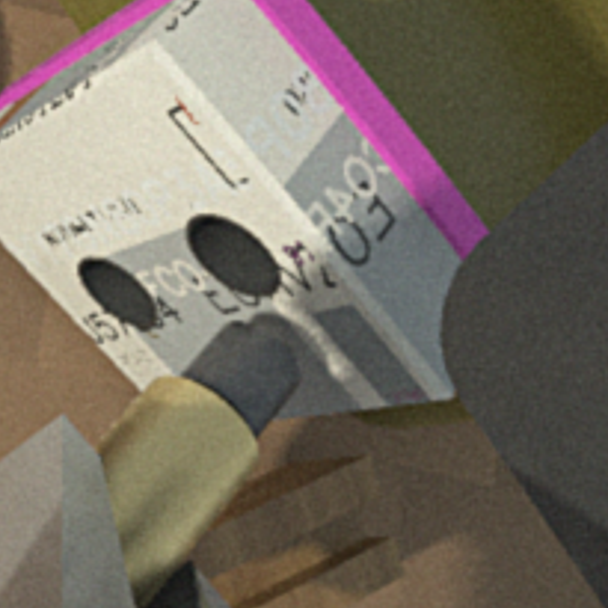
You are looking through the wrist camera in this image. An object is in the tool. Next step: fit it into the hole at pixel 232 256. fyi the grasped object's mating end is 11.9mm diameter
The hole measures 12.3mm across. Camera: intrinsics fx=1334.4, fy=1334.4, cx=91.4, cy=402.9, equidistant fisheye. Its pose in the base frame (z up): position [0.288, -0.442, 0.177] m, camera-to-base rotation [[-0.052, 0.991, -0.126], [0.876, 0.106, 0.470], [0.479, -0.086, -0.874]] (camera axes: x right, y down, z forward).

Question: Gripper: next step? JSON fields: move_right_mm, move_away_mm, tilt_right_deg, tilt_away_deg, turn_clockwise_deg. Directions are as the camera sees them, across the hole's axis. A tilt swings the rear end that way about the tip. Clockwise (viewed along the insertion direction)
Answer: {"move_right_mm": -10.1, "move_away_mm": -4.1, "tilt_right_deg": 3, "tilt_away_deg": 3, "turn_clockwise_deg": 0}

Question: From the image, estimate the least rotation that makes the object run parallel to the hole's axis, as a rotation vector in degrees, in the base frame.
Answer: [1, 1, 3]

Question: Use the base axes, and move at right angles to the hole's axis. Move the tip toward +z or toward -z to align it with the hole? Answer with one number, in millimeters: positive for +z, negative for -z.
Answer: 0.1
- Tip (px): [267, 348]
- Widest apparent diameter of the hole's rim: 101 px
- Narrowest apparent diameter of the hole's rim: 53 px
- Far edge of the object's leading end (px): [255, 361]
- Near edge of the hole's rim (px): [248, 234]
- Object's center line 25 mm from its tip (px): [147, 492]
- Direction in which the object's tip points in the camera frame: [0.60, -0.67, 0.43]
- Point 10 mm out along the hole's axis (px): [187, 313]
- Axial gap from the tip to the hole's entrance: 5.0 mm
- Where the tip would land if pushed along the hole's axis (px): [287, 320]
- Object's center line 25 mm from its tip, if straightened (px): [152, 501]
